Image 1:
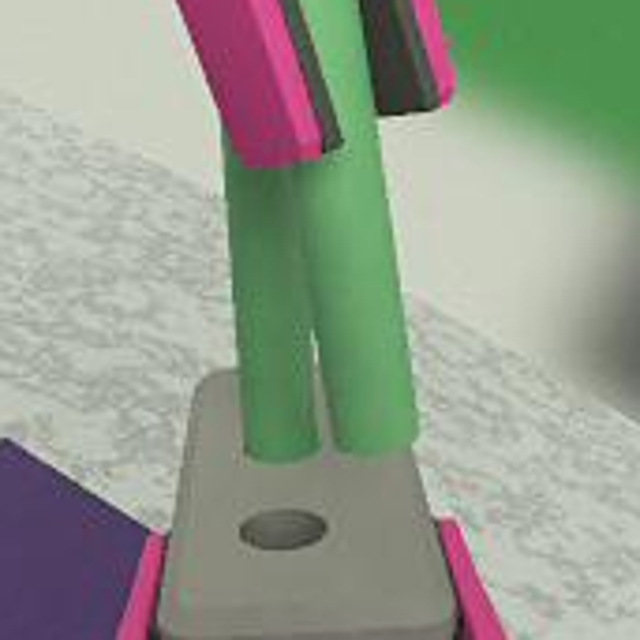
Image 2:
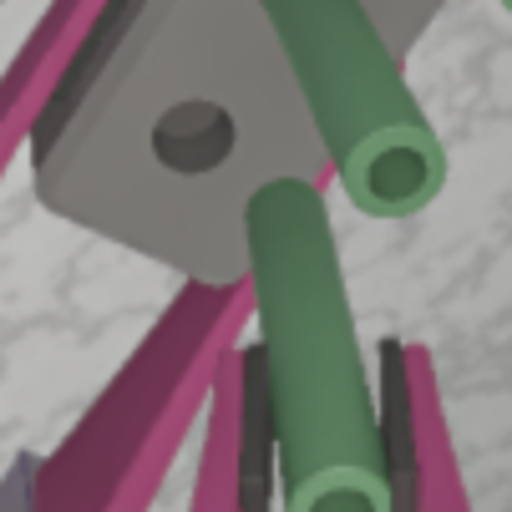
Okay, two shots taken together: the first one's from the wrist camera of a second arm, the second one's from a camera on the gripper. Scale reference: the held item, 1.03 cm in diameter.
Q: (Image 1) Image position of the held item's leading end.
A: (376, 436)
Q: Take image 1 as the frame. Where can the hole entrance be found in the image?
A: (283, 529)
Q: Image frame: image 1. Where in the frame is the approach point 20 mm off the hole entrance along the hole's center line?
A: (273, 373)
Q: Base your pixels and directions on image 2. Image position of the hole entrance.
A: (193, 137)
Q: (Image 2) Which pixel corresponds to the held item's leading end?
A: (285, 215)
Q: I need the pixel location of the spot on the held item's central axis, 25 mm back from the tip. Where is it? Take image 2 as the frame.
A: (305, 320)
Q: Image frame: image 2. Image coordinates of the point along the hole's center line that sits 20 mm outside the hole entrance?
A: (216, 216)
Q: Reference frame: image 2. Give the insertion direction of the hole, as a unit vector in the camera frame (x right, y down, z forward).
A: [-0.21, -0.59, 0.78]
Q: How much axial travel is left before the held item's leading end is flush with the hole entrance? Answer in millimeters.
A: 11.3 mm
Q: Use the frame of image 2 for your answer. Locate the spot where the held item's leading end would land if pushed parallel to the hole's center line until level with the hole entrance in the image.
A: (269, 171)
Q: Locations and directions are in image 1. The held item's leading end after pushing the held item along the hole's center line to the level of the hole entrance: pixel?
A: (377, 521)
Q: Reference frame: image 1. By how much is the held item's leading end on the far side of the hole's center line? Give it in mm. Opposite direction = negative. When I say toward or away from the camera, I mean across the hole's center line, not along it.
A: 0.9
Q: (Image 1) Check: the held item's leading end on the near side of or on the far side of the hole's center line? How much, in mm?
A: 0.9 mm to the far side
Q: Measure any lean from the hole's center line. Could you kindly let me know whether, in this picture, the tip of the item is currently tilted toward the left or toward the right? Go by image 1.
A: The tip is tilted toward the right.
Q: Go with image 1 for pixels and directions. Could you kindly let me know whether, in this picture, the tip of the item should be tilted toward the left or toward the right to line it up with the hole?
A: The tip should be tilted toward the left.
